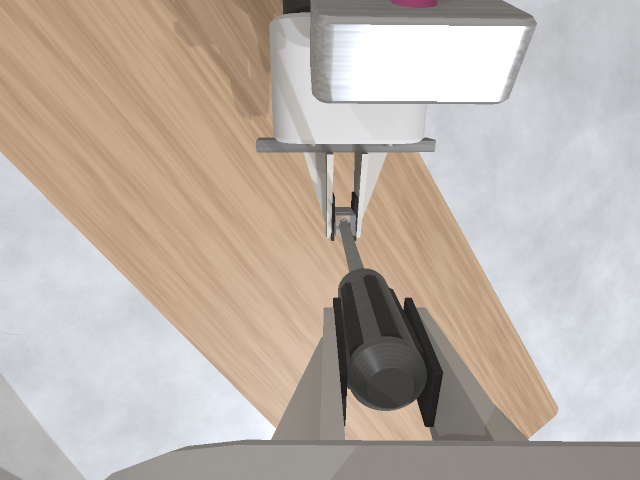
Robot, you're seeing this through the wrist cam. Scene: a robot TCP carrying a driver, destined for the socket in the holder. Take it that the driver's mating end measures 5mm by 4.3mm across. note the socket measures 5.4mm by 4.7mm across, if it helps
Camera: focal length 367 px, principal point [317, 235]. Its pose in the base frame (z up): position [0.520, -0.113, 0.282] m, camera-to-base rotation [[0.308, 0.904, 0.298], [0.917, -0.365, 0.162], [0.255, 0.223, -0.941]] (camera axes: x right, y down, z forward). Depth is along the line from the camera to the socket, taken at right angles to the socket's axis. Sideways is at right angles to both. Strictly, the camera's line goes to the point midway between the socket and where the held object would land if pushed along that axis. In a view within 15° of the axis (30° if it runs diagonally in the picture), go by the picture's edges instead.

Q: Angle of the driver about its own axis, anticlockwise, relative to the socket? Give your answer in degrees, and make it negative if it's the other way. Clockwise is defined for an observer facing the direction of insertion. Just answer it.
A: -15
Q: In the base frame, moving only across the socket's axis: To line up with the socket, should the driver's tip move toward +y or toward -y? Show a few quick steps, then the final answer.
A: Move to the right ≈ 0.7 mm, along [-0.13, 0.97, 0.21]
Move further from the camera ≈ 0.8 mm, along [0.99, 0.12, 0.06]
y: 0.7 × 0.97 + 0.8 × 0.12 = 0.8 mm
Final answer: +y
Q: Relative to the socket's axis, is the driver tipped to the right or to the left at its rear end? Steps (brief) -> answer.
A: Tip at [343, 225]
50 mm back along its center line: [352, 255]
If it were straight, that would be at [358, 257]
The difference has a component of 4.8 px to the left
At about 2.73 px/mm, that's 4.8 / 2.73 = 1.8 mm
Its rear end leans asin(1.8 / 50) = 2° that way, so its tip points to the right
Final answer: Left
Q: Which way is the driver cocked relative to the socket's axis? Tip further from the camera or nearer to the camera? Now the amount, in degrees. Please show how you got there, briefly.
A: If it were straight, the driver would be seen about 15° from end-on
It's seen about 13° from end-on
Its rear end leans 15 - 13 = 2° nearer to the camera, so its tip points further from the camera
Final answer: 2° further
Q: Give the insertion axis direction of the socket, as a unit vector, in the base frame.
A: [0.03, 0.22, -0.98]
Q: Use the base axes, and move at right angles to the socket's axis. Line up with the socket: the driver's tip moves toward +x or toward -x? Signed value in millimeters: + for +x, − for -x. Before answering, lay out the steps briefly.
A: Move to the right ≈ 0.7 mm, along [-0.13, 0.97, 0.21]
Move further from the camera ≈ 0.8 mm, along [0.99, 0.12, 0.06]
x: 0.7 × -0.13 + 0.8 × 0.99 = 0.7 mm
Final answer: 0.7
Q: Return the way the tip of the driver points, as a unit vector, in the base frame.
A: [0.06, 0.25, -0.97]
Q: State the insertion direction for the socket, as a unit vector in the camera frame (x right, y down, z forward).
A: [-0.04, -0.27, 0.96]
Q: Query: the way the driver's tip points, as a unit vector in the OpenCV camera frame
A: [0.01, -0.25, 0.97]
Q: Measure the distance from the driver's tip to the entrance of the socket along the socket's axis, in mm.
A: 0.2
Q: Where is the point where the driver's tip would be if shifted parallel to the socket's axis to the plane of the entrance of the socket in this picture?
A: [343, 225]
